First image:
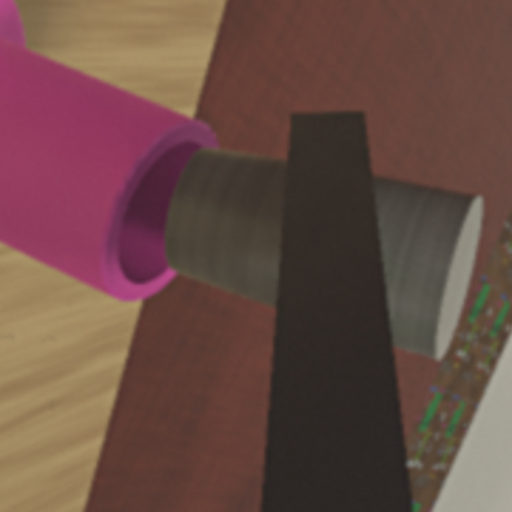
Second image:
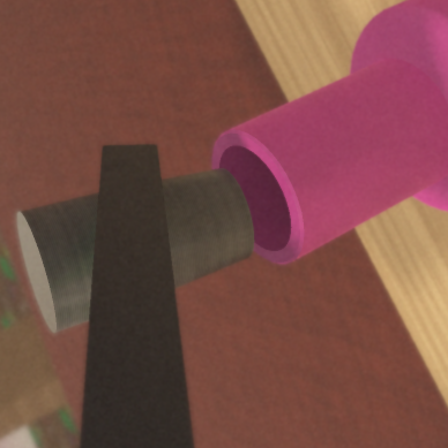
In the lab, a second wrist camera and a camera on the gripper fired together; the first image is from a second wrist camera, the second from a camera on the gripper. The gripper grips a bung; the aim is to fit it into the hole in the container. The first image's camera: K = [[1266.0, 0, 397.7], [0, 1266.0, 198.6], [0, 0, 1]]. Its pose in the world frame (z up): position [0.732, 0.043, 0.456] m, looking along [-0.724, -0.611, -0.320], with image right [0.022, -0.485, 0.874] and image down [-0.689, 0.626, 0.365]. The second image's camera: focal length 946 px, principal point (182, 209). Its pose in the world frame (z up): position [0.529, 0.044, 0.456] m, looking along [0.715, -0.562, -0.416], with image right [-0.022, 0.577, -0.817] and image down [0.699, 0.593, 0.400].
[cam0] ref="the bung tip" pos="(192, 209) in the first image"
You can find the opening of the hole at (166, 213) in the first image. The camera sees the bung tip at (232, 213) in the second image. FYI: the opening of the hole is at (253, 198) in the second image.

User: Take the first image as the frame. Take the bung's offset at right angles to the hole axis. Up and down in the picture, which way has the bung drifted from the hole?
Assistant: Up

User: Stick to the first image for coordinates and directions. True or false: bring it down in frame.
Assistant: True

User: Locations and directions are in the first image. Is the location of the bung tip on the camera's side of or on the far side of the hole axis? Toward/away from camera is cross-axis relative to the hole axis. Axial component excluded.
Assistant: Camera's side

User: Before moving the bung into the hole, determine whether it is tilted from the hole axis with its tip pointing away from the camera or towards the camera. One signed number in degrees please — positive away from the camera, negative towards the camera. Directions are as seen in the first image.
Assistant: -7.1

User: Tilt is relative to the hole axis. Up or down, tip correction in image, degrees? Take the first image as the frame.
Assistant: Up 9.3°

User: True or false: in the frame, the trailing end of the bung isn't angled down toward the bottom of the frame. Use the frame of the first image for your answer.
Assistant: True
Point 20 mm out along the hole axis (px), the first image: (319, 282)
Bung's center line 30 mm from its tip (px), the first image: (455, 276)
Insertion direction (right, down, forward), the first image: [-0.87, -0.36, 0.32]
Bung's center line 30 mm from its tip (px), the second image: (38, 271)
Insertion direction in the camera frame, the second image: [0.82, -0.40, 0.42]
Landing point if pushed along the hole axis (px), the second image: (250, 204)
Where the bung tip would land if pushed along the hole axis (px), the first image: (167, 198)
